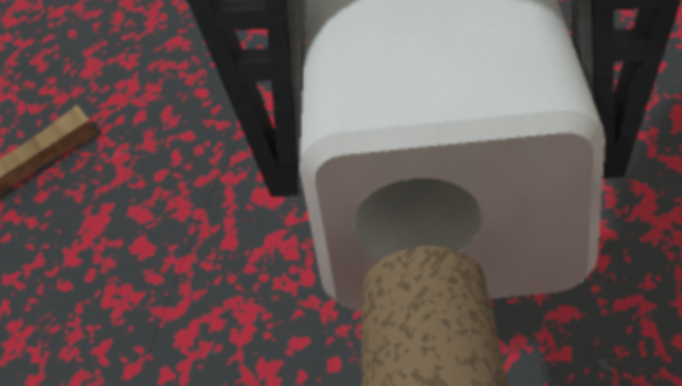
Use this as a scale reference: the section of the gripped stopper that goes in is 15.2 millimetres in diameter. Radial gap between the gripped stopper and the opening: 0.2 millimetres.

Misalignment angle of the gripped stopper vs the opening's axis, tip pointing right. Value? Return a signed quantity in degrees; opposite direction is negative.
0
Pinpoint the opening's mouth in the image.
(417, 223)
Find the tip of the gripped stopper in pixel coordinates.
(424, 286)
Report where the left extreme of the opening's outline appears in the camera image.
(353, 229)
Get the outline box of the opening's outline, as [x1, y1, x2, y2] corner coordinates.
[352, 178, 481, 265]
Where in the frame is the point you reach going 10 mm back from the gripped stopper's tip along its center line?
(432, 373)
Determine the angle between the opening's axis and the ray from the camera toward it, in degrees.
51°
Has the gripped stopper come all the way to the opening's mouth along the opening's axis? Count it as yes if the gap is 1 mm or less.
No
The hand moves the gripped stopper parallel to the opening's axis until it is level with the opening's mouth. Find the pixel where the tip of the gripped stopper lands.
(417, 222)
